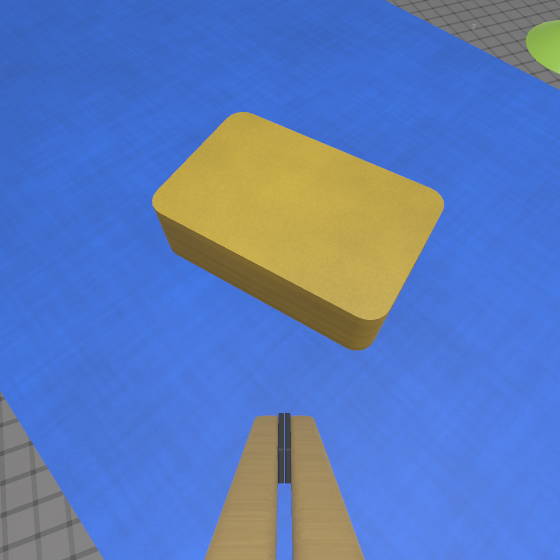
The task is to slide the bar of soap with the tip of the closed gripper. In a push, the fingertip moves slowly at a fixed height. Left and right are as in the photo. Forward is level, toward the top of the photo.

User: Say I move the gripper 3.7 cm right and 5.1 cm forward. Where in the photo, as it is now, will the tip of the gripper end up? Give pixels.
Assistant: (394, 267)

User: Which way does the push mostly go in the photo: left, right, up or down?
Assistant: up

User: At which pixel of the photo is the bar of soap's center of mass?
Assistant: (296, 223)

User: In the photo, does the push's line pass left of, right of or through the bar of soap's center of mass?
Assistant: Right of it

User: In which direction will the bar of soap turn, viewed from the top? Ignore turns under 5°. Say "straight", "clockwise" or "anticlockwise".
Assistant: anticlockwise
